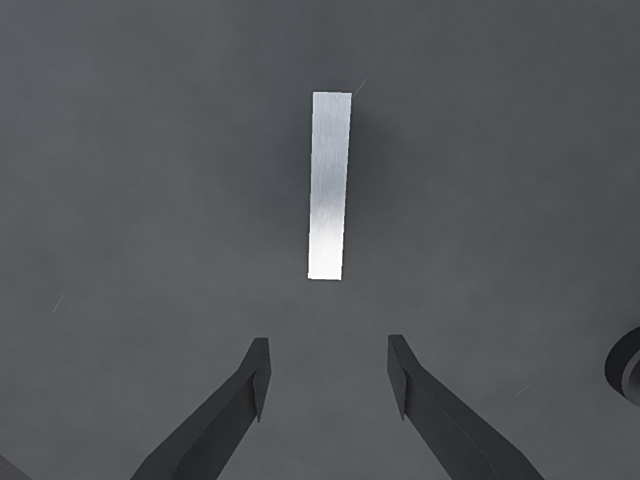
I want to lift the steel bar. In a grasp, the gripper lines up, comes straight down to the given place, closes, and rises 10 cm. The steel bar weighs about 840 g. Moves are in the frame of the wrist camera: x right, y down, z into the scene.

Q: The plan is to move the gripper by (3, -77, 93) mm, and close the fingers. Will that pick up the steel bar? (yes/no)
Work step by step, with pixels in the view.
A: Open fingertips: (293, 218) and (364, 216)
Their height above the table: 7 mm
Way in: clear.
The fingers overlap it by 24 mm from their tips.
Width at the pads: 26 mm
Once gripped, the pads press on it head-on.
Weight: about 840 g
Center of mass: (327, 191), 23 mm horizontally from the middle of where it's gripped
The pads can hold that.
Answer: yes

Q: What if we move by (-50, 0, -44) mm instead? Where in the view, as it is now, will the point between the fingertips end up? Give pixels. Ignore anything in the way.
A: (190, 405)

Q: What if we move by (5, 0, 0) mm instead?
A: (338, 354)

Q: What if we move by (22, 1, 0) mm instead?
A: (372, 355)

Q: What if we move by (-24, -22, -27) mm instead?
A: (271, 328)
